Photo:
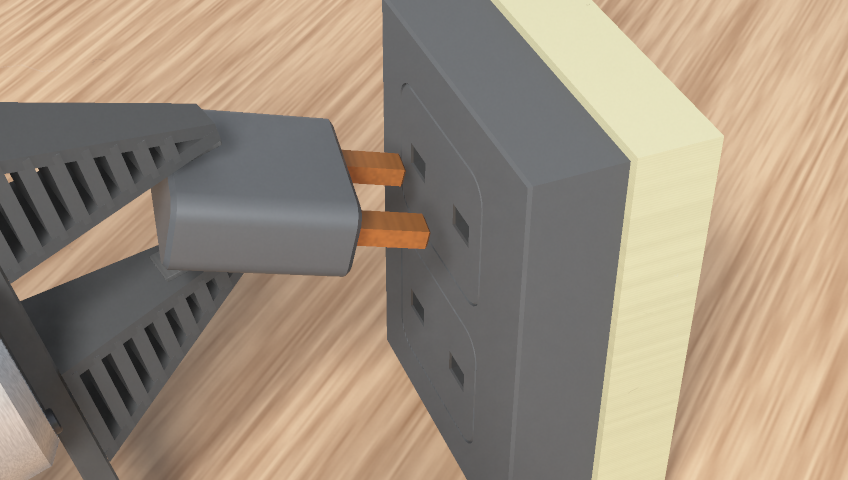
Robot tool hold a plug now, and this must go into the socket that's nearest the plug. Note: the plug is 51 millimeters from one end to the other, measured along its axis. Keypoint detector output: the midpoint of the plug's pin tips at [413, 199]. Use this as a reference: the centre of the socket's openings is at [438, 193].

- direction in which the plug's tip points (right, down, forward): [0.95, 0.05, 0.31]
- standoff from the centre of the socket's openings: 6.0 mm
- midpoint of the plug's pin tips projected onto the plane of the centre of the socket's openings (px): [441, 192]
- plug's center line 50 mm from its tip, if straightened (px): [169, 261]
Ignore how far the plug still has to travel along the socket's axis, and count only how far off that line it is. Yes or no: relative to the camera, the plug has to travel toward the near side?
No
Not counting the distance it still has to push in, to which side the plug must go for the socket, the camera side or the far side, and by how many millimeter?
To the far side, 1.6 mm.
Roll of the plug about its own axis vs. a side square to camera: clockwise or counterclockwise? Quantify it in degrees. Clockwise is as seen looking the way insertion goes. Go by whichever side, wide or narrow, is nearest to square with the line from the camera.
clockwise, 33 degrees
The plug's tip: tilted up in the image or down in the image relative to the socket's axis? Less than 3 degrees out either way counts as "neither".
down
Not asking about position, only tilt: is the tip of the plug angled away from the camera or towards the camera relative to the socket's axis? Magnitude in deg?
away, 1 degree
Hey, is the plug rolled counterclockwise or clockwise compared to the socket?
counterclockwise
